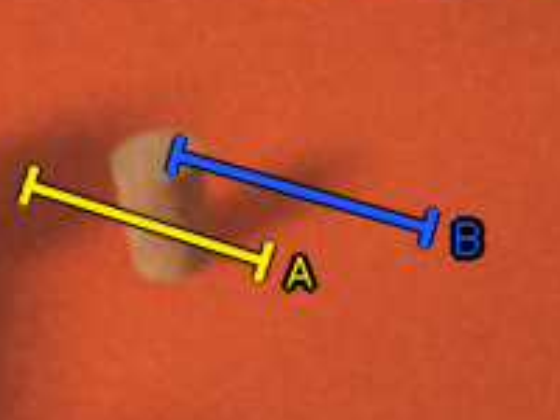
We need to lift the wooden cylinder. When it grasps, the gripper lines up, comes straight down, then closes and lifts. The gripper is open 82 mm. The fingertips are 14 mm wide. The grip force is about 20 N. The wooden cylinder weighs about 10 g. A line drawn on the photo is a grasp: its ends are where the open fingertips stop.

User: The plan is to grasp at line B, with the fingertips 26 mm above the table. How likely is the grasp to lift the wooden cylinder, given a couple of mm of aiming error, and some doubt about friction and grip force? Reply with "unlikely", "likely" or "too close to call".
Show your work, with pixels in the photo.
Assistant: Open fingertips: (175, 155) and (428, 228)
Way in: a finger hits the wooden cylinder at (155, 141).
Answer: unlikely
